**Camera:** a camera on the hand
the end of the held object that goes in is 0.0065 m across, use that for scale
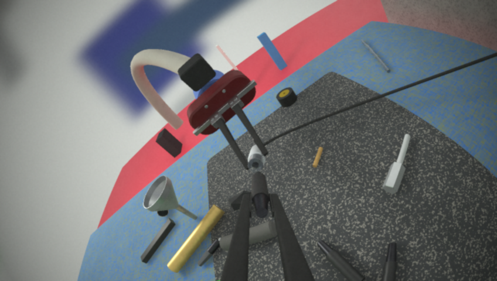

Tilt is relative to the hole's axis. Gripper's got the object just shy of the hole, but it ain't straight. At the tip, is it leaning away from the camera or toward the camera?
Away
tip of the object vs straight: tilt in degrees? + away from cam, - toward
+6°
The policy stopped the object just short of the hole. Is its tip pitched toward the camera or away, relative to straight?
Its tip is pitched away from the camera.
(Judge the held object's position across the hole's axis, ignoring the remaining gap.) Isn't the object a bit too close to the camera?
No
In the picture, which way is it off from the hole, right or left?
right
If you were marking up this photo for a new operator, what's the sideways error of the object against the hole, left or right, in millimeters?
Right, 4 mm
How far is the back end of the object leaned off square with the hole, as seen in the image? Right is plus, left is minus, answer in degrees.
4°
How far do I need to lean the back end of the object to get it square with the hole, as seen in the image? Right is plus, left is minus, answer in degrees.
-4°
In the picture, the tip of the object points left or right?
left
